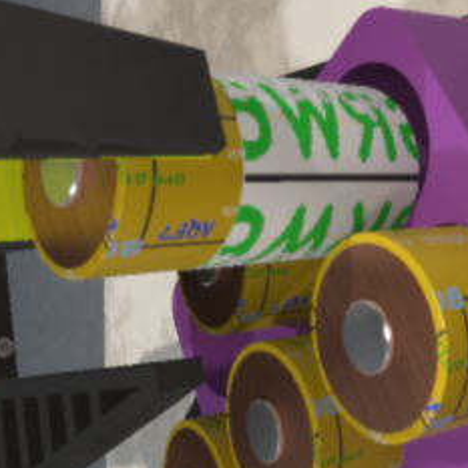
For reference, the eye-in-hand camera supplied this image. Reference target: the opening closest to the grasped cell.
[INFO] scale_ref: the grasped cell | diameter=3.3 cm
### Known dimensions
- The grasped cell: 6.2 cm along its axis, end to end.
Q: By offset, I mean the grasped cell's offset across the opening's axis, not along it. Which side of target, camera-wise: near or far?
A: Far.

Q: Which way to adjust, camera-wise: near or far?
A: Near.

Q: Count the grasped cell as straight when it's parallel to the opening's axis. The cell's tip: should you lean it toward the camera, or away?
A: toward

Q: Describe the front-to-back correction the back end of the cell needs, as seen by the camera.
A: Leaning away from the camera

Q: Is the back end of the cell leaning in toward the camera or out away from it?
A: toward

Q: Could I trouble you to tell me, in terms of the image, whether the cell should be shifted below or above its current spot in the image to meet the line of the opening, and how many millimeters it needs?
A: Above, 4.2 mm

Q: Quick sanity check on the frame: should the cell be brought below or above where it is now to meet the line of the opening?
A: Above

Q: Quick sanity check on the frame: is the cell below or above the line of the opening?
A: Below
